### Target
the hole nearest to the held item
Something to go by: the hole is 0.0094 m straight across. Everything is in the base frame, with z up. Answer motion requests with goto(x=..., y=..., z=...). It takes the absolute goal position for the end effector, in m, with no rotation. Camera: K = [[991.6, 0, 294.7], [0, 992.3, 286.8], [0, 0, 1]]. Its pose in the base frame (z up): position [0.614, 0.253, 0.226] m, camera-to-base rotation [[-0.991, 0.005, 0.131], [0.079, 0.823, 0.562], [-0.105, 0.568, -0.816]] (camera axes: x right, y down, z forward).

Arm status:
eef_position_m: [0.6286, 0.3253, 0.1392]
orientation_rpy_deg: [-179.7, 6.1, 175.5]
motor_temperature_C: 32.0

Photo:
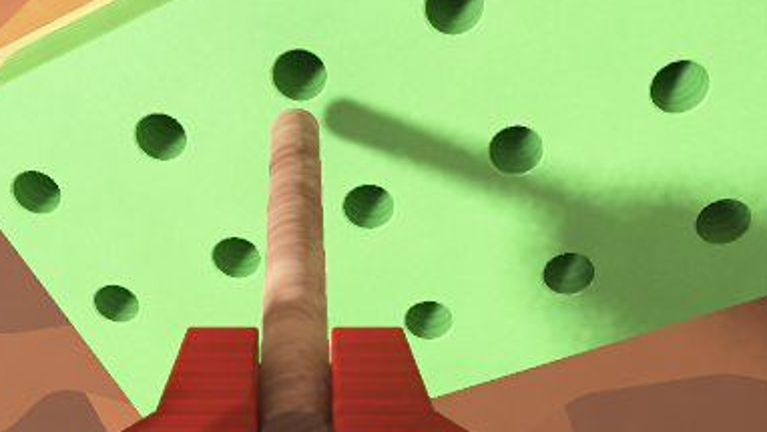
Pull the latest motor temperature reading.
32.0 C
